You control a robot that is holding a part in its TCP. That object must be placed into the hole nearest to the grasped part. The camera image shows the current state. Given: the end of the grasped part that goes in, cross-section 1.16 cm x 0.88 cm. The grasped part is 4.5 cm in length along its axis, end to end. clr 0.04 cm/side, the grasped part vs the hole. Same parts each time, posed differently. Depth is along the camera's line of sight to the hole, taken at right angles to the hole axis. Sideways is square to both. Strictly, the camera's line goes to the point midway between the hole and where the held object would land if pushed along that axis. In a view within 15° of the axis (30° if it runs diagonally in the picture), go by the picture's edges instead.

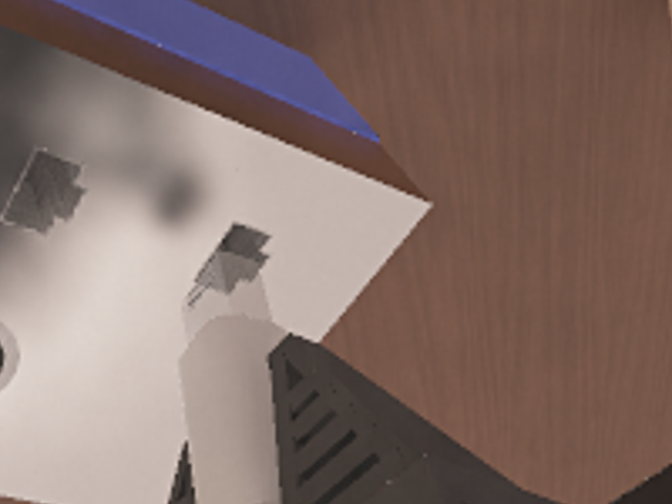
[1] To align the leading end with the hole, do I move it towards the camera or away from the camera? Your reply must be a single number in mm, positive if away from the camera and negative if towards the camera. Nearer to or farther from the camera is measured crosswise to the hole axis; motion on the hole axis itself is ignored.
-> 6.5
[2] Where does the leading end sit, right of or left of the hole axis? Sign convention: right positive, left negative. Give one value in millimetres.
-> -3.4
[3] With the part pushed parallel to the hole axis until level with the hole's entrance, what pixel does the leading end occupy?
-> [197, 241]

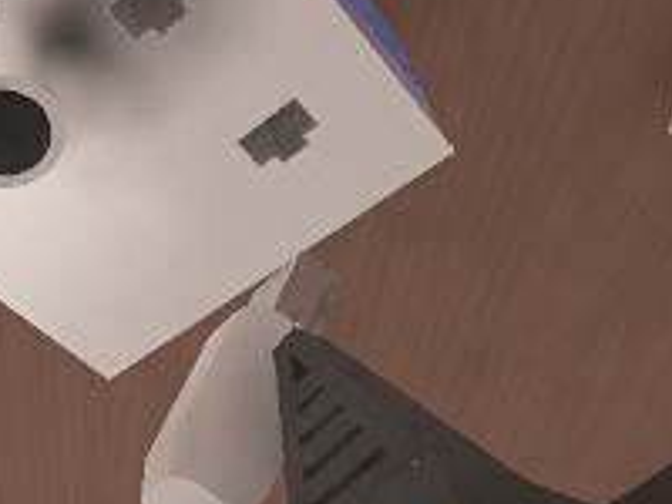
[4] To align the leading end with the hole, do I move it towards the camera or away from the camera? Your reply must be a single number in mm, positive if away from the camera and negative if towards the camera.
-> 2.6
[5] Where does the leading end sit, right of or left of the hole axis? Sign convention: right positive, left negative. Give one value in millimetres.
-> -4.0
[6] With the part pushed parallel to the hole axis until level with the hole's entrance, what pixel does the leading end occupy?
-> [251, 129]

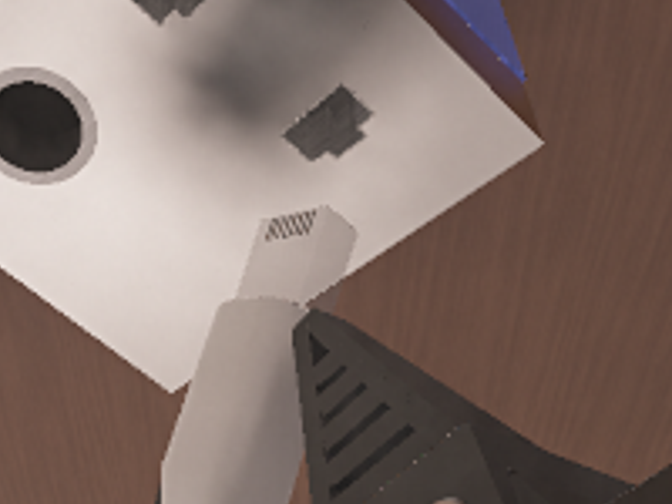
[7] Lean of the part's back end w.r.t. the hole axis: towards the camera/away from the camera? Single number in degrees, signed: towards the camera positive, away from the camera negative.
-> -25
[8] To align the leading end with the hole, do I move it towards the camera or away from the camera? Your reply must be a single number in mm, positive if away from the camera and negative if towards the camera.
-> 3.4
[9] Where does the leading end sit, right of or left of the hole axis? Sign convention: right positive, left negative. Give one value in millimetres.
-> -2.6
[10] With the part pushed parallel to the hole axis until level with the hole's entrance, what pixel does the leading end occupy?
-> [309, 107]

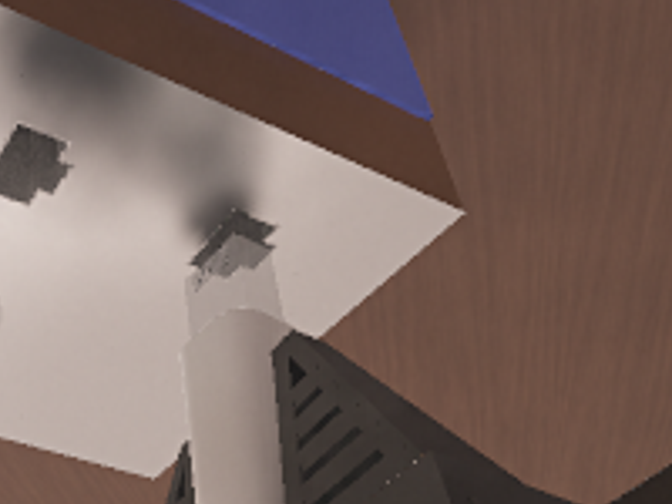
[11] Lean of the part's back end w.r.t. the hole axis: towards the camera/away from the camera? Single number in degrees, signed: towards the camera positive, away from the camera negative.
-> 0
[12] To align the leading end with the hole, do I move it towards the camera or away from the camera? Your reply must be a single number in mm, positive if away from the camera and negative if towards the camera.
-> 1.1
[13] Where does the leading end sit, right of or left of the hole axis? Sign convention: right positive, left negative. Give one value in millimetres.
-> -1.2
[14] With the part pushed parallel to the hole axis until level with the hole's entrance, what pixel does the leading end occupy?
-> [222, 242]

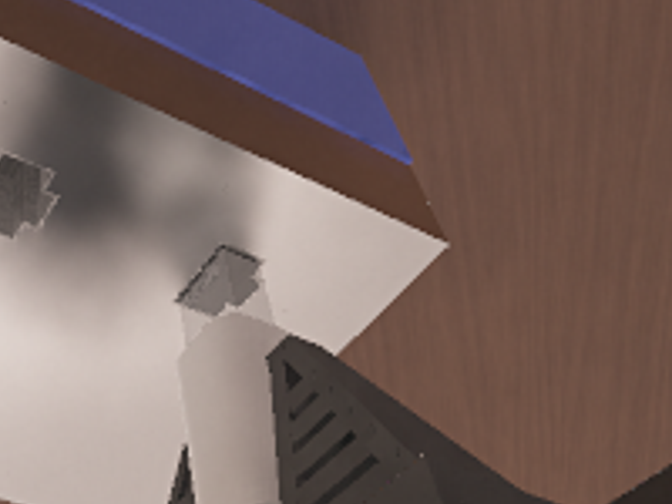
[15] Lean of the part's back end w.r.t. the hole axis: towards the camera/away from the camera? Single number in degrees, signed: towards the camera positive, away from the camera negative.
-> 0
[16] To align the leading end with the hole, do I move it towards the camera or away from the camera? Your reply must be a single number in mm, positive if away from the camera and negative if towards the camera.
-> 0.0
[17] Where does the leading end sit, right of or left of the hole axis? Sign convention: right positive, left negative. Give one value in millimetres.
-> 0.0
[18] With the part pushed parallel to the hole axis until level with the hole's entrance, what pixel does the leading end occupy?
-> [218, 281]

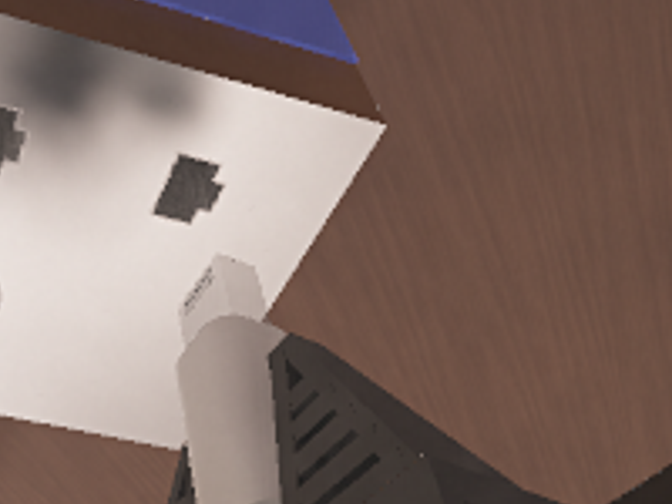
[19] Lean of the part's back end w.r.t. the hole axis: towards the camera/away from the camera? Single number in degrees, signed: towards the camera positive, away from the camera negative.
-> 1
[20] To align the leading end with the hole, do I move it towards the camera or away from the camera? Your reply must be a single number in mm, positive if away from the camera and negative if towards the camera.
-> -0.6
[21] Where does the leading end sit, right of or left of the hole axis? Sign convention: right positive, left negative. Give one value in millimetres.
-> 1.6
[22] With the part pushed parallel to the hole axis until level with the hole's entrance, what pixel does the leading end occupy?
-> [195, 190]

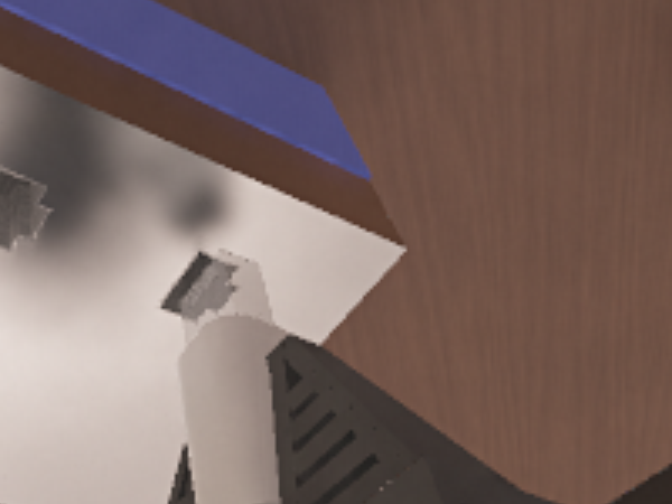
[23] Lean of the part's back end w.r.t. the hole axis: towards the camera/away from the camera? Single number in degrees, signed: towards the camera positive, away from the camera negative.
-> -2
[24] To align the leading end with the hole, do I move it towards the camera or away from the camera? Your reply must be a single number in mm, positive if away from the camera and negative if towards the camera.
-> 7.5
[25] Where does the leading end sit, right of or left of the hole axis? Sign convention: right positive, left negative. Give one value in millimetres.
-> 3.2
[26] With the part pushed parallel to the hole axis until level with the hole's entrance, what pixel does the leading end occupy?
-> [208, 246]

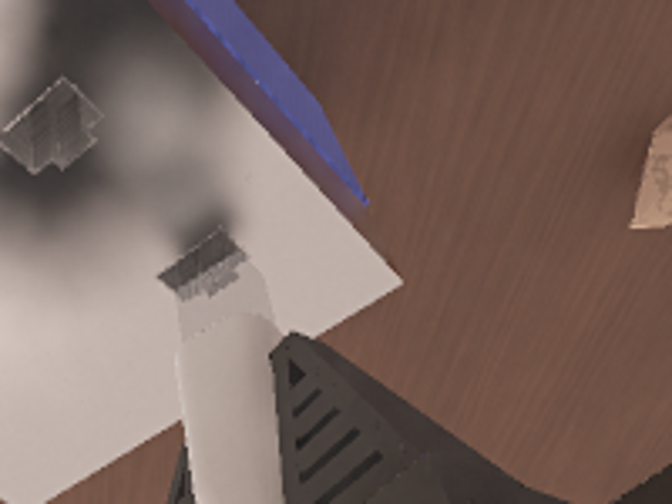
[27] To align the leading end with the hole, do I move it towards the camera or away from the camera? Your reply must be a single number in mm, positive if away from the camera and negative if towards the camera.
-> 1.0
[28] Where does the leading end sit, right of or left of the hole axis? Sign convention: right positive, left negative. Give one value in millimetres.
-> 1.7
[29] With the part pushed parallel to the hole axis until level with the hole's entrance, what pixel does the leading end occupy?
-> [211, 258]
